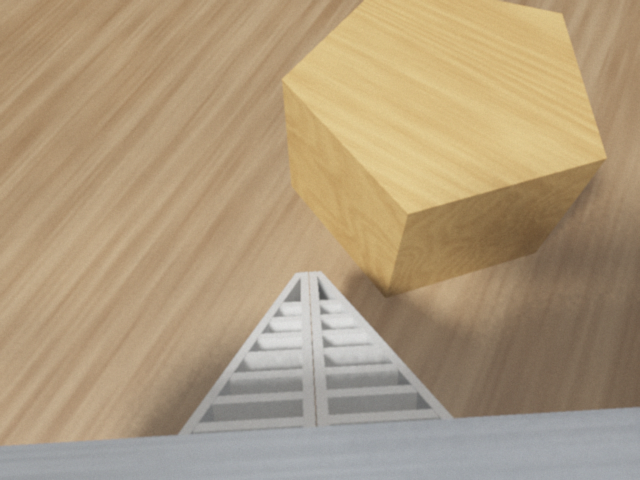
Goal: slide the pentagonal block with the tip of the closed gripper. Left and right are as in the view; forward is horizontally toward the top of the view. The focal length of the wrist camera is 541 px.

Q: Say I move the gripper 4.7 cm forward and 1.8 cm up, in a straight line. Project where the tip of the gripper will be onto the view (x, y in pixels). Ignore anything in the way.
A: (310, 83)

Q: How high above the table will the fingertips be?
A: 3.7 cm

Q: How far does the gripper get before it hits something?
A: About 3.1 cm

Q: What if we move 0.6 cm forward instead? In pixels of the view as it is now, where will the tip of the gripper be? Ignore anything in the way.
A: (310, 281)

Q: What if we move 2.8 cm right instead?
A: (440, 308)

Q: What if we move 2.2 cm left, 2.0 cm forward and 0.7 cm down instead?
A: (220, 240)
